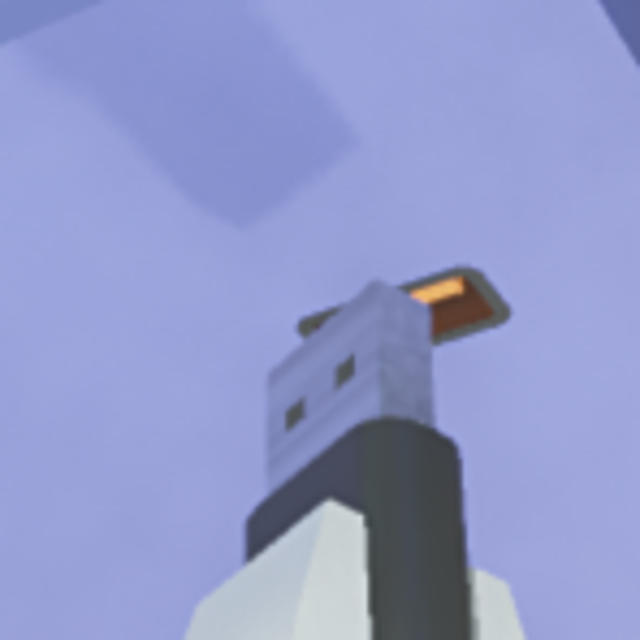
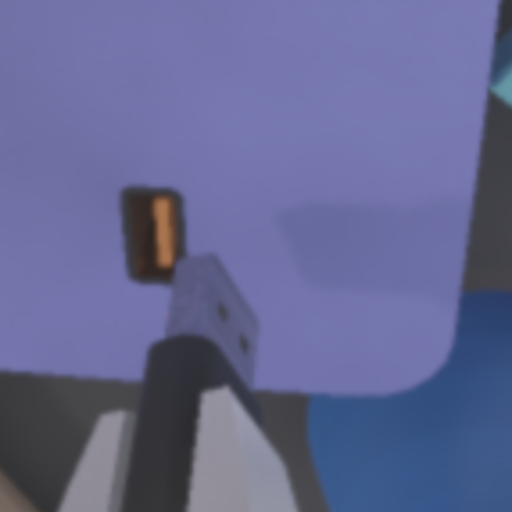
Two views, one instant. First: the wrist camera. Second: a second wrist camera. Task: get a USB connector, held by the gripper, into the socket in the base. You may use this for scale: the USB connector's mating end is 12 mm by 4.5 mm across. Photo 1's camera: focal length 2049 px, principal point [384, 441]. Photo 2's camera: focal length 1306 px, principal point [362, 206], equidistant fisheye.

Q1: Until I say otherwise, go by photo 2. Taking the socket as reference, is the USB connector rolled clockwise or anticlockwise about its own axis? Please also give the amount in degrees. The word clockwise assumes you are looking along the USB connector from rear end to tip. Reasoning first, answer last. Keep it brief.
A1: Across its tip, its midline runs from [200, 295] to [238, 286]
Matched to the socket, that would run from [198, 290] to [240, 292]
So it's rolled about 23° anticlockwise
Answer: 23° anticlockwise
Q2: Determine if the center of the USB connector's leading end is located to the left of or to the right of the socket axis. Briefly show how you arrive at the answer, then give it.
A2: Tip at [219, 291], socket at [154, 237]
Gap along the axis ≈ 7.3 mm
Pushed straight in, it lands at [227, 244]
Its miss has a component of 72.5 px to the right
Scale that way ≈ 9.04 px/mm
Offset = 72.5 / 9.04 = 8.0 mm
Answer: Right
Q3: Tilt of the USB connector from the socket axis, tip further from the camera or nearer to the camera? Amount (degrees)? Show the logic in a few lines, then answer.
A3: If it were straight, the USB connector would be seen about 45° from end-on
It's seen about 49° from end-on
Its rear end leans 49 - 45 = 4° further from the camera, so its tip points nearer to the camera
Answer: 4° nearer
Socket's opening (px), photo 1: [403, 321]
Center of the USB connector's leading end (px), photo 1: [346, 338]
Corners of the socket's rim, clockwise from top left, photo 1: [309, 326], [466, 274], [498, 315], [344, 364]
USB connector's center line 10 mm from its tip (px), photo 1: [349, 460]
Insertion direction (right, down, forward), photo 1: [0.02, -0.82, 0.58]
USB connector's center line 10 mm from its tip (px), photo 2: [209, 365]
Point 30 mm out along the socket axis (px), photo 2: [108, 452]
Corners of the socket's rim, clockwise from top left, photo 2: [129, 193], [173, 196], [179, 279], [136, 276]
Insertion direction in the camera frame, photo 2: [0.04, -0.66, 0.75]
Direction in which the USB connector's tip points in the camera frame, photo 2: [0.03, -0.70, 0.71]
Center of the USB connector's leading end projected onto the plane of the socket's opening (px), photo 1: [350, 252]
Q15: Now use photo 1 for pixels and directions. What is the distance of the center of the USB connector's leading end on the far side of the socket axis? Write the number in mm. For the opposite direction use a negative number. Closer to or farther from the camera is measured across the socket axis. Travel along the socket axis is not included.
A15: -7.2
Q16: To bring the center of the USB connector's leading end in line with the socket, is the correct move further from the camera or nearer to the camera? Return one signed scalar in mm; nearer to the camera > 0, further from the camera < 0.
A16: -7.2
